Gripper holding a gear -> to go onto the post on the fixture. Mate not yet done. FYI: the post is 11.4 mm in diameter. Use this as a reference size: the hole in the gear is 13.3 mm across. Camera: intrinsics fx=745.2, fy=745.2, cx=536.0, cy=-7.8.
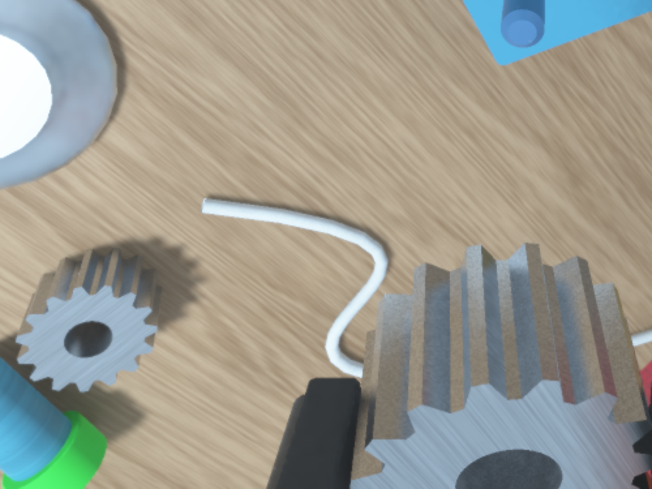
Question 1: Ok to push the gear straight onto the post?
No. Swing the gear's rear end 7 degrees to the left, pivoting on its leading end. Then guide it straight on.
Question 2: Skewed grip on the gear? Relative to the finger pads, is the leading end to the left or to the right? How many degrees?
7 degrees left
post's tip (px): (522, 32)
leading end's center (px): (498, 338)
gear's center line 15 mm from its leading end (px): (505, 437)
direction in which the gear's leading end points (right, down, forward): [-0.11, -0.45, 0.89]
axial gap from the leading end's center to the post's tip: 90 mm
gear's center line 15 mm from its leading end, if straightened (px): (491, 438)
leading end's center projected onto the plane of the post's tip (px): (520, 32)
